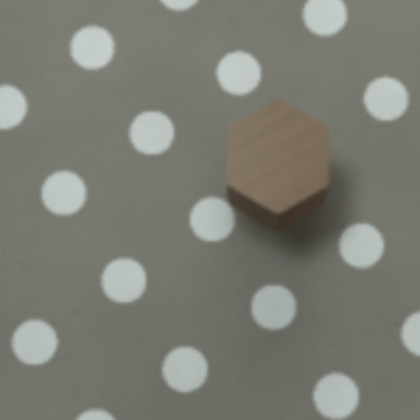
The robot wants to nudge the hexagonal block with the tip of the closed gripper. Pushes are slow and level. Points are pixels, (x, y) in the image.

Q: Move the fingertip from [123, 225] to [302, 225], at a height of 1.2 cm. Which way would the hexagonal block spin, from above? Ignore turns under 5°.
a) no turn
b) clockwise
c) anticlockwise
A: c
